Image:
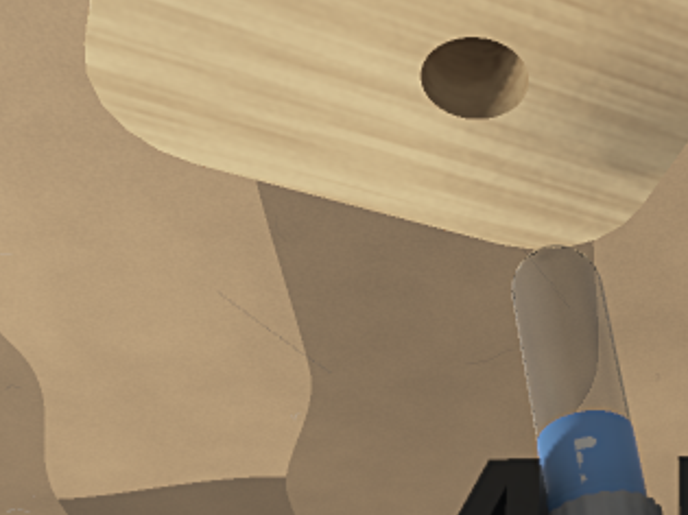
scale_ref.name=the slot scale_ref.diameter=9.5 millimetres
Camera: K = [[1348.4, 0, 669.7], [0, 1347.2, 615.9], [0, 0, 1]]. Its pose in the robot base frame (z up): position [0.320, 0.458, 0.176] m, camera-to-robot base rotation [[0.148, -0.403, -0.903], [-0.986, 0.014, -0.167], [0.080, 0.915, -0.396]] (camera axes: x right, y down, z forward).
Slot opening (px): (475, 79)
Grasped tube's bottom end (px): (551, 256)
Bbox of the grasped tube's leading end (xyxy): [530, 242, 571, 270]
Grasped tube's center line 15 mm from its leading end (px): (576, 390)
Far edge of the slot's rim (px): (478, 119)
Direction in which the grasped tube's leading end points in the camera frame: [-0.18, -0.89, 0.41]
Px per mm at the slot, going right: 11.5
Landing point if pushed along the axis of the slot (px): (545, 162)
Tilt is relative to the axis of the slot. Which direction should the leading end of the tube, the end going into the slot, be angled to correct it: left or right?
right
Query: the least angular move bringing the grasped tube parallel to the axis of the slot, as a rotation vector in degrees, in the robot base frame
[-6, -2, 0]
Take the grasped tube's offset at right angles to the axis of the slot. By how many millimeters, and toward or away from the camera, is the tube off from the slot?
10.3 mm away from the camera.
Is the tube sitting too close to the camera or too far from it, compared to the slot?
Too far
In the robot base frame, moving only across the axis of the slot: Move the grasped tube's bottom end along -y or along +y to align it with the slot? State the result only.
+y
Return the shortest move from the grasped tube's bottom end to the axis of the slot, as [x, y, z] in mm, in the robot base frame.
[9.9, 6.9, 0.0]
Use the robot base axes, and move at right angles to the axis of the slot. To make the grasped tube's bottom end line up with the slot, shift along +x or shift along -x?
+x
